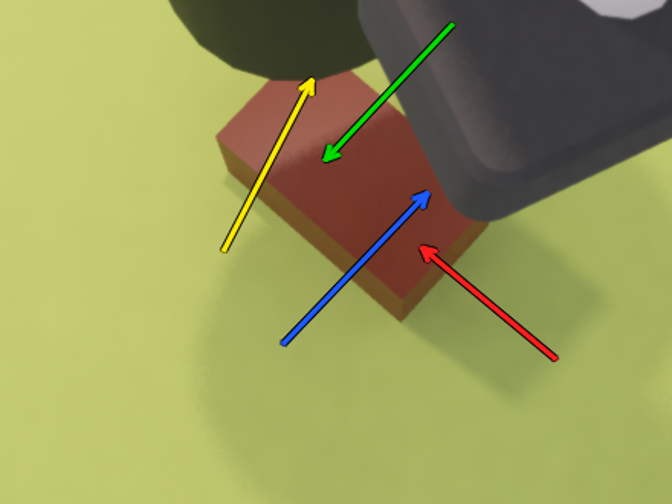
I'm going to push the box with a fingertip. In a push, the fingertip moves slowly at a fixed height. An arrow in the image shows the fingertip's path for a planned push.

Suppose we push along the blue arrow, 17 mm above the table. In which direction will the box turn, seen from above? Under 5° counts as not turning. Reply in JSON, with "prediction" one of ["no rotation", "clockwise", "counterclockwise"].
{"prediction": "counterclockwise"}
